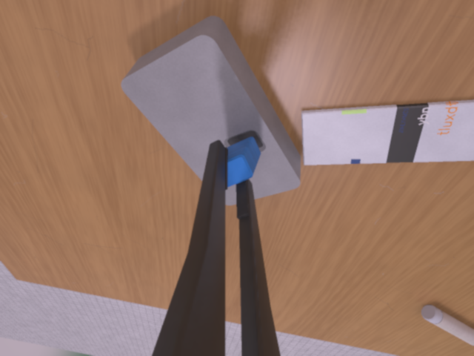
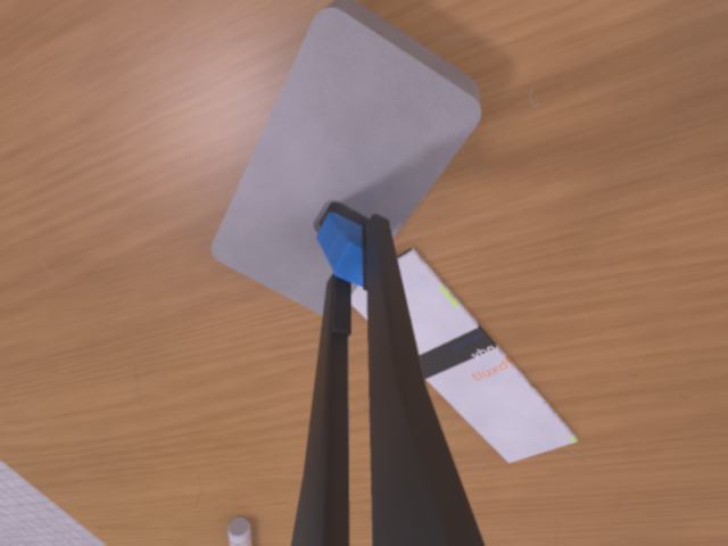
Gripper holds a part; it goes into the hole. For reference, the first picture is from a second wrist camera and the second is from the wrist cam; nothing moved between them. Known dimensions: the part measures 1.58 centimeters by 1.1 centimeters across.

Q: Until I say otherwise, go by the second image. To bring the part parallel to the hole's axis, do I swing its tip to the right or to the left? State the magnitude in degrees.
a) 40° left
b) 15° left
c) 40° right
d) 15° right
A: d
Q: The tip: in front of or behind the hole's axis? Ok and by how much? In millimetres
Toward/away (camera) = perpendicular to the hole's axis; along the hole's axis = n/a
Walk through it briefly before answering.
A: The second image: tip at (342, 234), hole at (344, 227)
The first image: tip at (243, 150), hole at (244, 145)
Let g be the gap along the axis, d the offset away from the second image's camera, and s the offset to the right in the second image
s ≈ -0.1 mm
In the second image it looks 2.6 mm out along the axis: 0.53 g + 0.85 d = 2.6
In the first image it looks 0.2 mm across the axis (right is positive): 0.76 d + 0.65 s = 0.2
Solving: g = 4.3 mm, d = 0.3 mm
Answer: behind, 0.3 mm
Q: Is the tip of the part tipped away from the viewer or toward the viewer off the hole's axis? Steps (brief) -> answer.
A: Tip at (342, 234)
20 mm back along its center line: (354, 251)
If it were straight, that would be at (330, 267)
The difference has a component of 18.8 px toward the viewer
At about 2.66 px/mm, that's 18.8 / 2.66 = 7.1 mm
Its tail end leans asin(7.1 / 20) = 21° that way, so its tip points away from the viewer
Answer: away
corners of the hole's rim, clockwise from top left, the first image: (225, 141), (253, 131), (264, 148), (236, 157)
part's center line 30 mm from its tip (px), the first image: (233, 168)
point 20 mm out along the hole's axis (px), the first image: (239, 171)
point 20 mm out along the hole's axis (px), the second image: (333, 259)
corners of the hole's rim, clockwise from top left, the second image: (331, 201), (374, 226), (357, 250), (316, 227)
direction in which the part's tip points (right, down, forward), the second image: [-0.23, -0.34, 0.91]
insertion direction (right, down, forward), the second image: [0.15, -0.58, 0.80]
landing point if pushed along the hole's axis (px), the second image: (344, 227)
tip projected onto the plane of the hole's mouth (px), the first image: (245, 145)
